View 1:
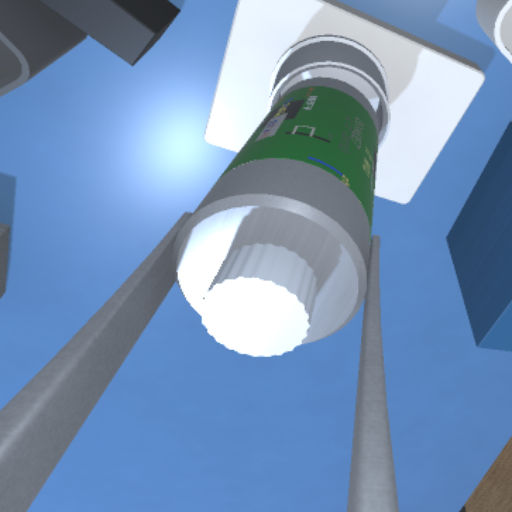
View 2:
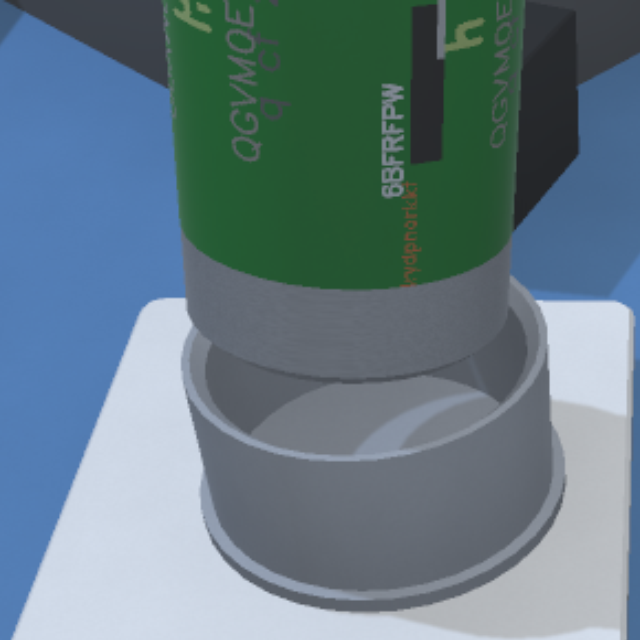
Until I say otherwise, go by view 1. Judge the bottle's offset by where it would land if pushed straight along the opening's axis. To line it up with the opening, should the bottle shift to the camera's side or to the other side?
the camera's side
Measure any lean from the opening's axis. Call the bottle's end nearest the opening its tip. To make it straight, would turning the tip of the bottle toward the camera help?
Yes
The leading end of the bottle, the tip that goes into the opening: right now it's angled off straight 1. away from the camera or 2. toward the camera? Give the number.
1
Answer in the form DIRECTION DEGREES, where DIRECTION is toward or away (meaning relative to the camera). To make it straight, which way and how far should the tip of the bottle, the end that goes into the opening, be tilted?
toward 8
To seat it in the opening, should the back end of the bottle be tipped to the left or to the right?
right
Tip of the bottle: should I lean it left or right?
Left.
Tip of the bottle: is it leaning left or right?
Right.
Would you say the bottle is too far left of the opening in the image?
Yes
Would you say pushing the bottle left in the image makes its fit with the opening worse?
Yes
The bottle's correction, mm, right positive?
1.6 mm
